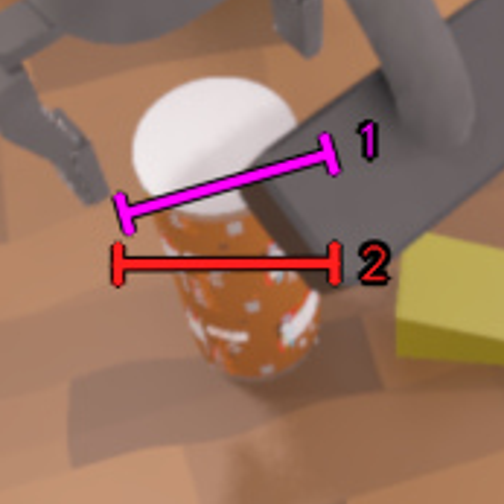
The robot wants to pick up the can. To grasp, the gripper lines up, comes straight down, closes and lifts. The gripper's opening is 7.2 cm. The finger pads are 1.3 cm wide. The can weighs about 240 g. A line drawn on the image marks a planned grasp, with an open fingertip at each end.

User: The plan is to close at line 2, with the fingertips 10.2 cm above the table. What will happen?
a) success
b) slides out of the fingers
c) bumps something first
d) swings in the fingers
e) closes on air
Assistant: b
